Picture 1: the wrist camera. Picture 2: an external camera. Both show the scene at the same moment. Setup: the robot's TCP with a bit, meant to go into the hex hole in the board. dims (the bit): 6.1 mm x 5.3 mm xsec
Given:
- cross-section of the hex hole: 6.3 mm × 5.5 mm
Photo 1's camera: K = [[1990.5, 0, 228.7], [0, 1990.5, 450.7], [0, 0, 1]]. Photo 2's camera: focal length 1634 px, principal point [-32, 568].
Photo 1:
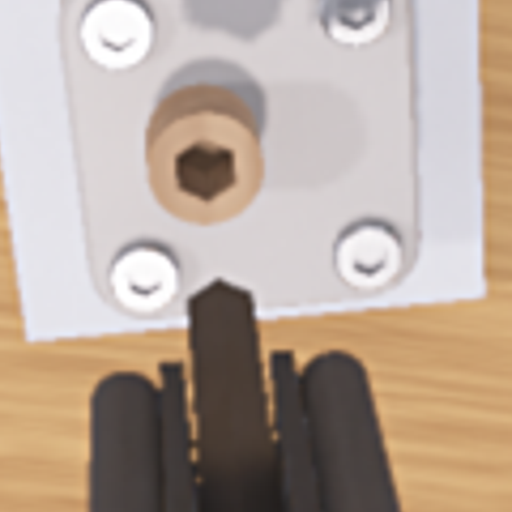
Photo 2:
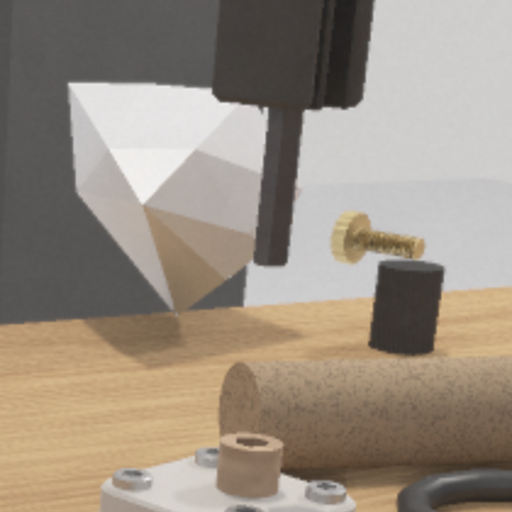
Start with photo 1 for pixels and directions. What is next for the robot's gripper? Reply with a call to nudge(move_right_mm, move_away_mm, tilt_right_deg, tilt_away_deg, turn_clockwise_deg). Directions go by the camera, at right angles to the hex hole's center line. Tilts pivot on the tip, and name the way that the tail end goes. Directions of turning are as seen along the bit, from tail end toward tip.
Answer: nudge(0.0, 0.0, 0, 0, 0)
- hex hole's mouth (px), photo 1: [205, 170]
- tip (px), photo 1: [221, 311]
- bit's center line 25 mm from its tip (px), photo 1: [237, 469]
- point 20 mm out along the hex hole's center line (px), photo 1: [215, 258]
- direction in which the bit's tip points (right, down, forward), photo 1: [-0.05, -0.48, 0.87]
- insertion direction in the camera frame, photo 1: [-0.05, -0.48, 0.87]
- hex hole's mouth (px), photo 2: [251, 442]
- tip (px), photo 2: [270, 264]
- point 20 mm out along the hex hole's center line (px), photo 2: [263, 326]
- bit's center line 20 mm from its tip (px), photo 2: [283, 139]
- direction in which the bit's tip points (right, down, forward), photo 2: [-0.04, 0.93, 0.36]
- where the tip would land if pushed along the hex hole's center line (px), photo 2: [251, 442]
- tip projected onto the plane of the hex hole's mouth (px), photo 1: [205, 169]
